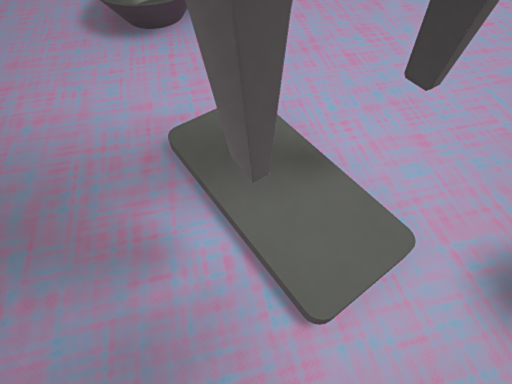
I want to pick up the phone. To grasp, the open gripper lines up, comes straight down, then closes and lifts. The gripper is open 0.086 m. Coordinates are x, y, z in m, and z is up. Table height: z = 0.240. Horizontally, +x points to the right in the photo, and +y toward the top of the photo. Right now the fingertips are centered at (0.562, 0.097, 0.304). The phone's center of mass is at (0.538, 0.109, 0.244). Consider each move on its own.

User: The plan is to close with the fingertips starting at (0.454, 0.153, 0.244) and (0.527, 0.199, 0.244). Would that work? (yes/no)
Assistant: no

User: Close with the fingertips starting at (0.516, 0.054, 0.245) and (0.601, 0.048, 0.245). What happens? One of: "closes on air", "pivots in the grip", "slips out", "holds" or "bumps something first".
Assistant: slips out

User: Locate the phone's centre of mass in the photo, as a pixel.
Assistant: (276, 184)

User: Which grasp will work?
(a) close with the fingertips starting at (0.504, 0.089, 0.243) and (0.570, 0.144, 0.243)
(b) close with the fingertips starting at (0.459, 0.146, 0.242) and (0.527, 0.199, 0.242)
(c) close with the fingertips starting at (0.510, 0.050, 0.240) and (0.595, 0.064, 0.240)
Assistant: (a)

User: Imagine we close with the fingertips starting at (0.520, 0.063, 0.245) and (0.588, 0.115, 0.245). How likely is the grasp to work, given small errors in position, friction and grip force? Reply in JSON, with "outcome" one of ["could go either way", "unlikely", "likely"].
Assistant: {"outcome": "likely"}

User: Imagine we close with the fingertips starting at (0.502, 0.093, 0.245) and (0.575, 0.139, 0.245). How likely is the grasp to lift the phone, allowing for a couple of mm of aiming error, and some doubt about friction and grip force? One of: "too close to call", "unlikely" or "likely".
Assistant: likely

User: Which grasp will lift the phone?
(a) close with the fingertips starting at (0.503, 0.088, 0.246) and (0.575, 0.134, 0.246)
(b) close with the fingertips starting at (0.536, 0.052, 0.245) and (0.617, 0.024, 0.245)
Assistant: (a)

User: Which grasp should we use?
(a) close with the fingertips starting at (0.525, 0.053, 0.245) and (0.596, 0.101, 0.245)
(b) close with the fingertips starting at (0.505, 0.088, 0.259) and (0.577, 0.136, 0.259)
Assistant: (a)

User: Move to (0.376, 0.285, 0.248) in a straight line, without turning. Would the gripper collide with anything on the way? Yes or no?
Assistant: Yes
